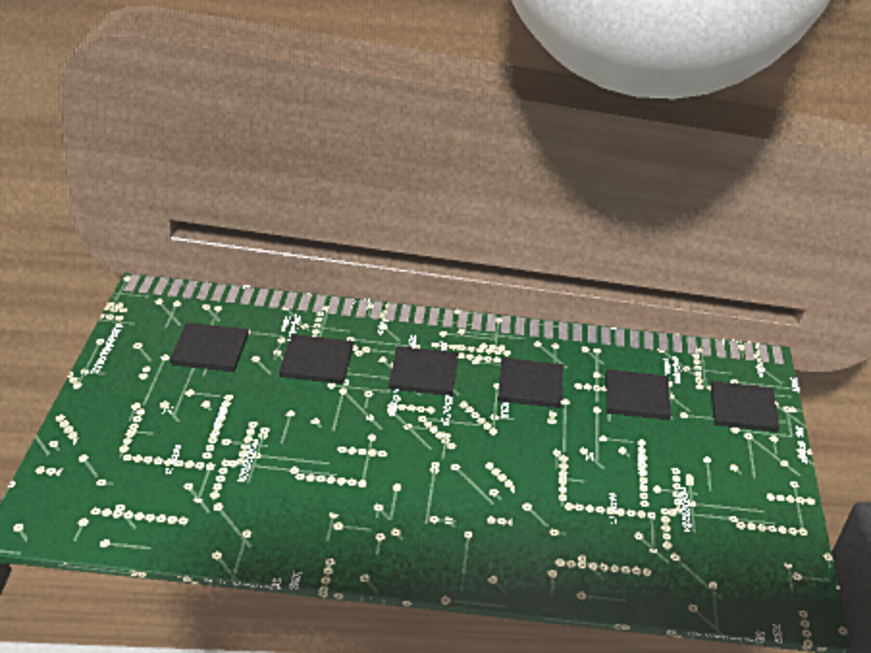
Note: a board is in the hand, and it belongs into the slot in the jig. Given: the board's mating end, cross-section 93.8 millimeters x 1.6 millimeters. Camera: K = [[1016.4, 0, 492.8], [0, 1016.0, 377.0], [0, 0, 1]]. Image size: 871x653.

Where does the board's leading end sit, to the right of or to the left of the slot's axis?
Left
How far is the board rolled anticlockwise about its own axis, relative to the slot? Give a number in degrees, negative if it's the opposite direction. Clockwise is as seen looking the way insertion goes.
5
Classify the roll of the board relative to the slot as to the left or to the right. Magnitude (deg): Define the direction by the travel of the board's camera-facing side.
5 degrees left
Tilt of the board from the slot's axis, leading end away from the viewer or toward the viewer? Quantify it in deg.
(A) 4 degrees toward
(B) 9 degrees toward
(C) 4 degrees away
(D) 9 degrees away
A
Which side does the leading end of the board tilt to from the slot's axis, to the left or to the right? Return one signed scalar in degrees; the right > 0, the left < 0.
5
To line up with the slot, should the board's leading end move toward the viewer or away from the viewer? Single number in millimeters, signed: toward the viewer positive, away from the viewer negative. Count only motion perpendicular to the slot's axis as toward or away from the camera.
-0.4
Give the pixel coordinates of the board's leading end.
x=457, y=313
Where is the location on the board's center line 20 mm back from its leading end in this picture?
x=441, y=415
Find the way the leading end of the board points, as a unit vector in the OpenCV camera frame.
[0.07, -0.69, 0.72]
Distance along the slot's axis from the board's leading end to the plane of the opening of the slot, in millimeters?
9.9 mm
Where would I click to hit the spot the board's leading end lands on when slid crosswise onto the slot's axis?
x=499, y=315
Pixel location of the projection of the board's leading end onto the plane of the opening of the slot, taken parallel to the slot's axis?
x=458, y=272
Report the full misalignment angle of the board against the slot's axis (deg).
6
